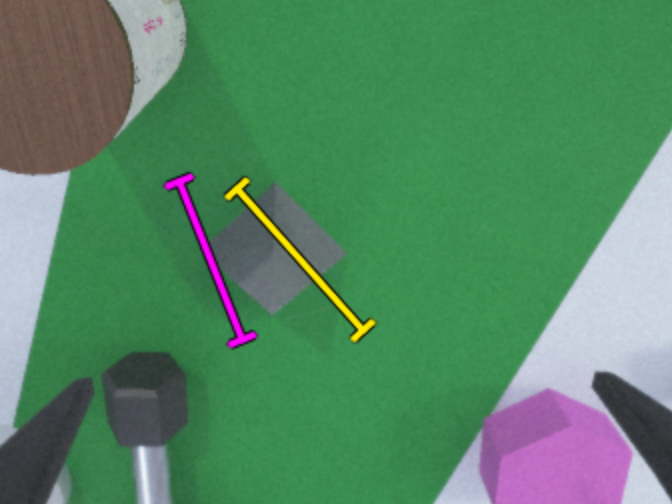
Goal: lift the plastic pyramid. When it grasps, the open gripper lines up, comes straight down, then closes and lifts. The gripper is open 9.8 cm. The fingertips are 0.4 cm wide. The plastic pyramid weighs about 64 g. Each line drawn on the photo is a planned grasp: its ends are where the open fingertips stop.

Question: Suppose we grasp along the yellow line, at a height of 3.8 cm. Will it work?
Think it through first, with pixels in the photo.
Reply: Open fingertips: [237, 188] and [363, 330]
Way in: clear.
Between the pads: nothing. They close 0.4 cm to the side of it.
Answer: No
